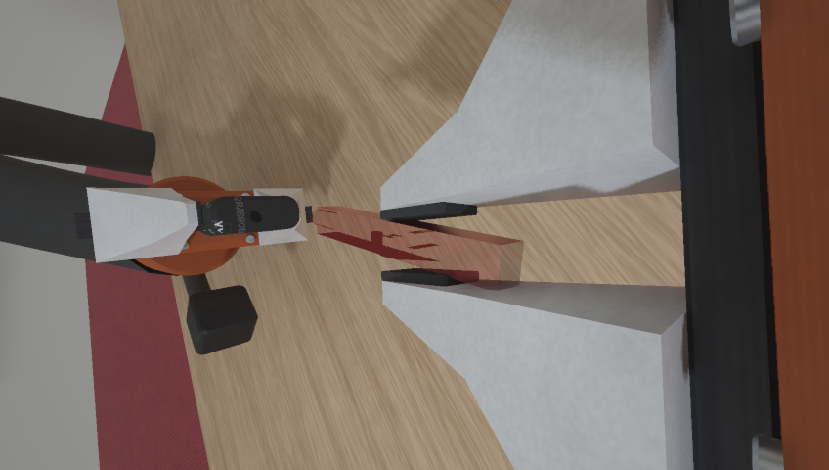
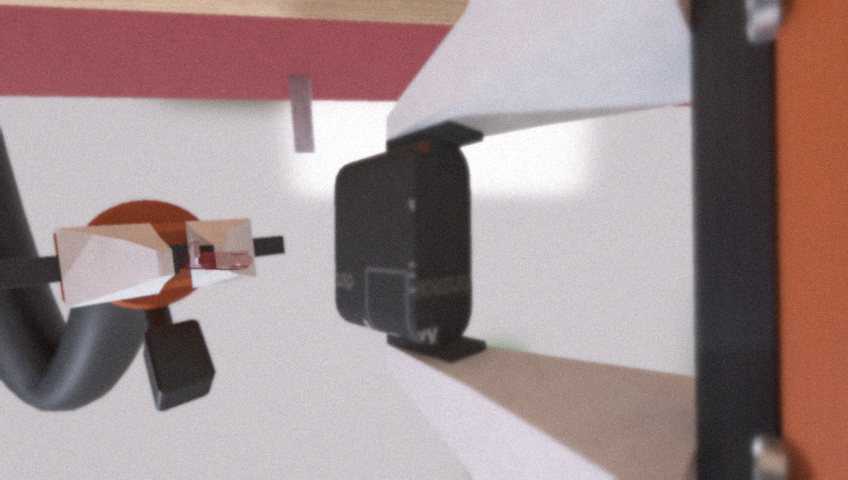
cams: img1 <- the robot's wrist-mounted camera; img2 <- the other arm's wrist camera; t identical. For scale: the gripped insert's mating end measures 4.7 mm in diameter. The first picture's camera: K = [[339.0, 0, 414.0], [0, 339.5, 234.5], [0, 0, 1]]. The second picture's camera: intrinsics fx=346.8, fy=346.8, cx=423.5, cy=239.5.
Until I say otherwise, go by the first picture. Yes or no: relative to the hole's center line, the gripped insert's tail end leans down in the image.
Yes
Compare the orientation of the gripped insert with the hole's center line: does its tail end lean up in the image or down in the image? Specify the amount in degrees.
Down, 11 degrees
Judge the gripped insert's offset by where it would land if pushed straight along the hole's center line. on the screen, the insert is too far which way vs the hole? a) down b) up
a
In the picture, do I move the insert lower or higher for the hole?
Move it higher in the picture.
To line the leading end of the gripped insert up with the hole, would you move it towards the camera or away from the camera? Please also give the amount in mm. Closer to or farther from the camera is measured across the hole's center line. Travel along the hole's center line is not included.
Away, 4.7 mm
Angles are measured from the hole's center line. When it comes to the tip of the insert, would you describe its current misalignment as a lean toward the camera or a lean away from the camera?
Away
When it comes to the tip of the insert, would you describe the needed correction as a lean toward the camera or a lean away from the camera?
Toward
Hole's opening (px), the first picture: x=256, y=216
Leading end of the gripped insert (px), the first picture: x=318, y=217
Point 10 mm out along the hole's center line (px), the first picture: x=265, y=214
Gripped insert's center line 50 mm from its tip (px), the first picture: x=452, y=251
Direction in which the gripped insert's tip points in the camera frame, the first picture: [-0.68, -0.16, 0.71]
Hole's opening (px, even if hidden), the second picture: x=355, y=249
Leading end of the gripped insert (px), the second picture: x=246, y=260
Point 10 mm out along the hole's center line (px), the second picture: x=332, y=249
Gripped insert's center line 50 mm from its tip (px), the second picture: x=182, y=260
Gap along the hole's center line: 59.9 mm
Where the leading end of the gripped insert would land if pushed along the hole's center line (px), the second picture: x=337, y=269
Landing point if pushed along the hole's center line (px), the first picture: x=247, y=228
